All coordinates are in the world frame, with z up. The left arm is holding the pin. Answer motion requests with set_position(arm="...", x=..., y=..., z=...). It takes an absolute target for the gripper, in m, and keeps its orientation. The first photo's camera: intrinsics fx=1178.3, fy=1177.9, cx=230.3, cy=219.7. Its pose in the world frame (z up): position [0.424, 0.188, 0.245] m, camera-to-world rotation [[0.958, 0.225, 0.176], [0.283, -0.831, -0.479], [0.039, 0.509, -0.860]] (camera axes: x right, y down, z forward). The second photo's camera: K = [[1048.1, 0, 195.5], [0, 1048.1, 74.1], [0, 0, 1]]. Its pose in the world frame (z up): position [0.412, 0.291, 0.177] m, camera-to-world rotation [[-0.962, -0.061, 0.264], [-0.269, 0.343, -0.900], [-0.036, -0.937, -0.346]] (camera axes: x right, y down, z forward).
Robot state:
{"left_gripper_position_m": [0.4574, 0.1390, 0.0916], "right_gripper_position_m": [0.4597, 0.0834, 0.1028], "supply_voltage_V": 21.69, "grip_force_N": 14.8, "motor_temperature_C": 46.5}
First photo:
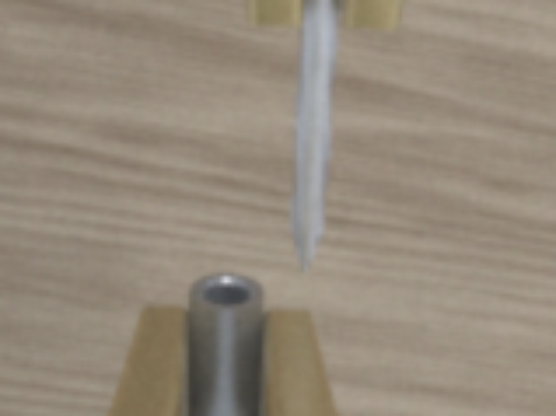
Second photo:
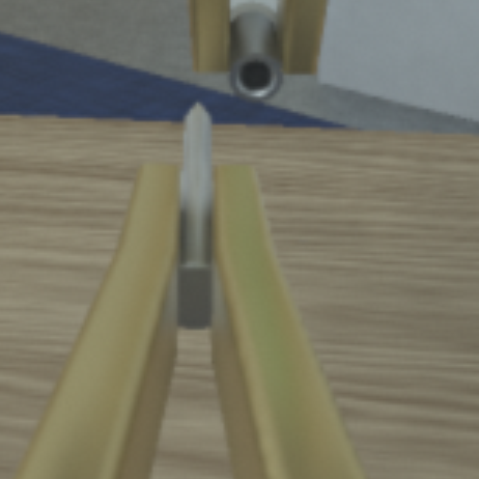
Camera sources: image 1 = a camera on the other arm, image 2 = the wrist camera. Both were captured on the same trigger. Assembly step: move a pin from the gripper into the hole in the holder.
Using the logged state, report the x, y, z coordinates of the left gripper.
[0.4574, 0.1390, 0.0916]
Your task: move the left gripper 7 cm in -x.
set_position(arm="left", x=0.3874, y=0.1390, z=0.0916)
